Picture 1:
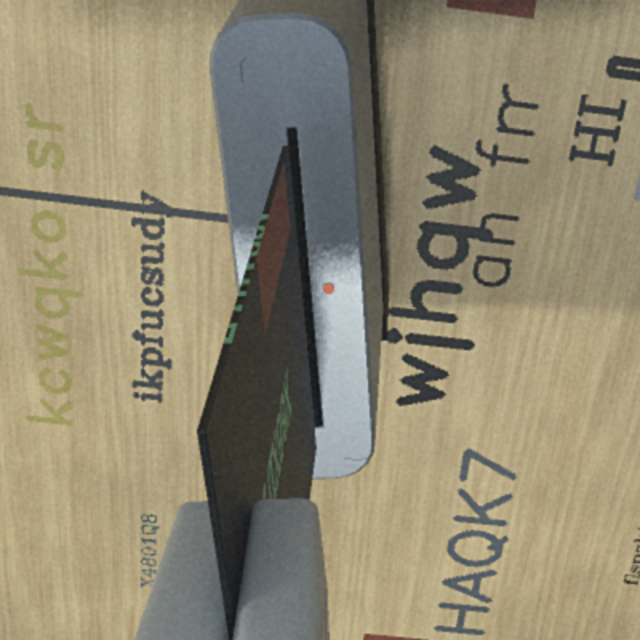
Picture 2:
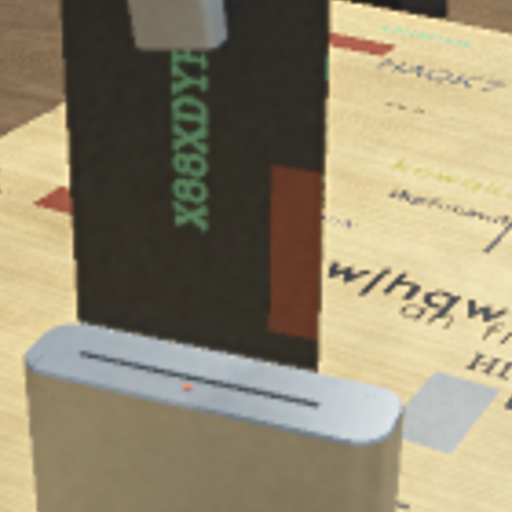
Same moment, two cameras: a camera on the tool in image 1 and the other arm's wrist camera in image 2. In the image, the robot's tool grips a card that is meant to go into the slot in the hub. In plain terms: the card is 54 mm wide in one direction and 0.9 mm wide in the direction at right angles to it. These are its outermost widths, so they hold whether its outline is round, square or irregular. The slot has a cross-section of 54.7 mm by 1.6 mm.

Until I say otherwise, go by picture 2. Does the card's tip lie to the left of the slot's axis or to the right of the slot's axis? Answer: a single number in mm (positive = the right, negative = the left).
0.1
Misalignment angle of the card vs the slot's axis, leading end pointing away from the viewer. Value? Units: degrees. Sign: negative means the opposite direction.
0
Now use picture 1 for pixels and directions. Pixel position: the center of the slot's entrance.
(306, 288)
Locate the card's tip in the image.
(301, 307)
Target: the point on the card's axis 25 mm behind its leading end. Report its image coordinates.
(287, 379)
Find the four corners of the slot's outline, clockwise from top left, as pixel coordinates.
(287, 132), (297, 132), (322, 423), (314, 424)
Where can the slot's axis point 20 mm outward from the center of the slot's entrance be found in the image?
(296, 340)
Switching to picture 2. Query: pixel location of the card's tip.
(194, 346)
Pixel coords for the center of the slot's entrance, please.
(194, 378)
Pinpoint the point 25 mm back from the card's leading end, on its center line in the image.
(193, 239)
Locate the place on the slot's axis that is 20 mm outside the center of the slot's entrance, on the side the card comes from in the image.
(193, 295)
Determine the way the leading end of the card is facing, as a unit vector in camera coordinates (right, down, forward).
[-0.01, 0.86, 0.52]
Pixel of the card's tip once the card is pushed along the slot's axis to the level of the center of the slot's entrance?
(195, 377)
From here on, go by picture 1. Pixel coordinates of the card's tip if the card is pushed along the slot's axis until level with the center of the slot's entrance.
(304, 288)
